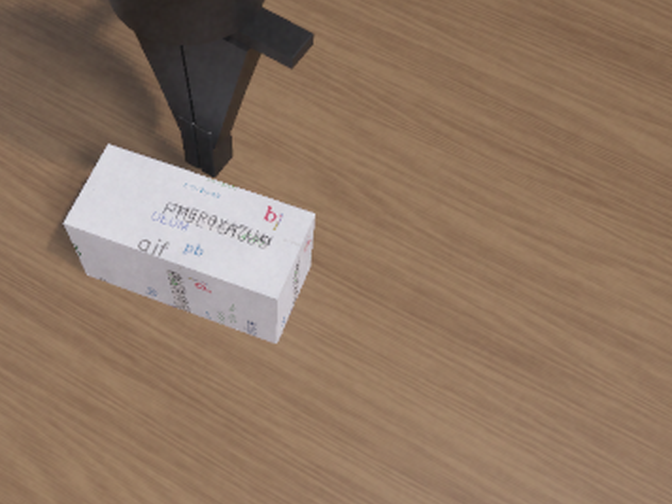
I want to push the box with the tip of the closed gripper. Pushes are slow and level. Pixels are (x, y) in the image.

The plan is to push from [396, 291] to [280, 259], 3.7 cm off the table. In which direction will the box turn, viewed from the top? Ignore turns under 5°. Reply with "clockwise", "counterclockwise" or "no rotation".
no rotation
